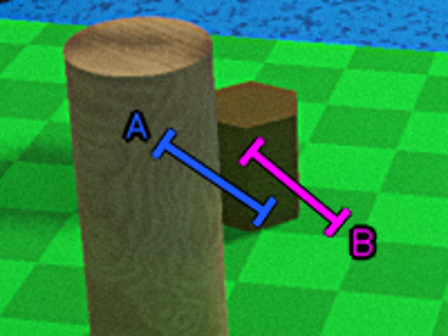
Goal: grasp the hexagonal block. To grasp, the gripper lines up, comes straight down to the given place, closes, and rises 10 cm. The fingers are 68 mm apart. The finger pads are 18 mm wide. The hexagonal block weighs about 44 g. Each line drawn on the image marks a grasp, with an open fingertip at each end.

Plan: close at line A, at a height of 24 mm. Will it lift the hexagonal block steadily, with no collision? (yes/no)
no
